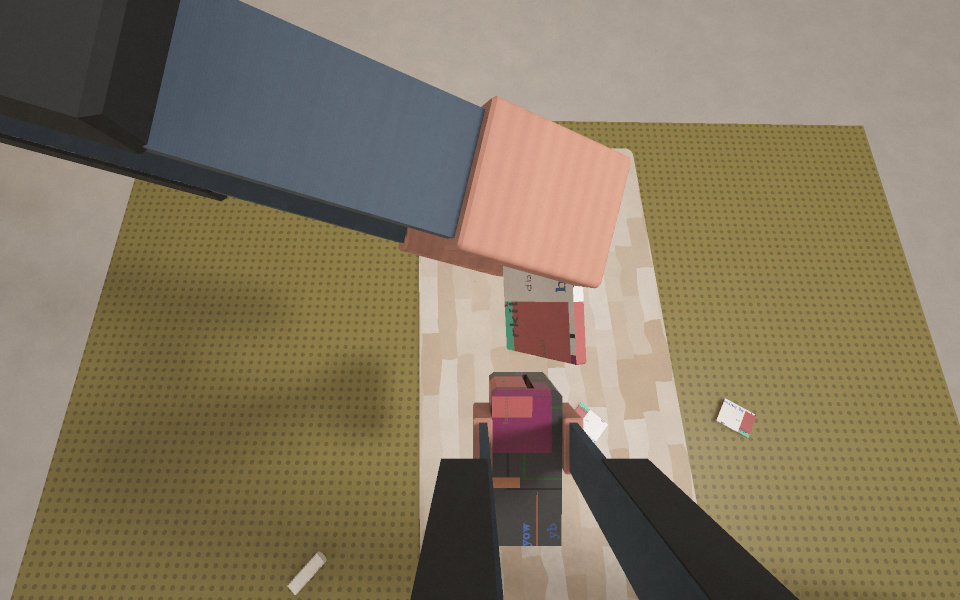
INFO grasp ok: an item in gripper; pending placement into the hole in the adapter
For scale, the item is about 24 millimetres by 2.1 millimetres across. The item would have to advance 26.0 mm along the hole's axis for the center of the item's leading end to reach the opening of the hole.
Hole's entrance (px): (527, 381)
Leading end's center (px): (541, 355)
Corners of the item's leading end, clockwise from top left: (506, 349), (515, 348), (586, 363), (576, 365)
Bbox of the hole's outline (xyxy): [520, 374, 534, 388]
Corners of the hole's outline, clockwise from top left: (520, 374), (526, 374), (534, 388), (527, 388)
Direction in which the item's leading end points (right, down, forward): [0.05, 1.00, 0.02]
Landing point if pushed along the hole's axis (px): (540, 486)

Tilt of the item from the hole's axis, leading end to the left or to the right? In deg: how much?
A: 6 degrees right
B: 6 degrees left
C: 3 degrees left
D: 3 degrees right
D

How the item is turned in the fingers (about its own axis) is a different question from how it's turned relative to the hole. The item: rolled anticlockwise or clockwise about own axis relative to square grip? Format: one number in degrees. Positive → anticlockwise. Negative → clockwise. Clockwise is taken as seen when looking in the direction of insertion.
3

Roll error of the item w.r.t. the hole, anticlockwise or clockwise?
Anticlockwise

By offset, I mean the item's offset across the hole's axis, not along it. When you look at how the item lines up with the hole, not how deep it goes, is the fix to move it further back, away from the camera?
Yes

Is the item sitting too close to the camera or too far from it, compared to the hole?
Too close
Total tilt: 3 degrees
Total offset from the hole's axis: 0.089 m
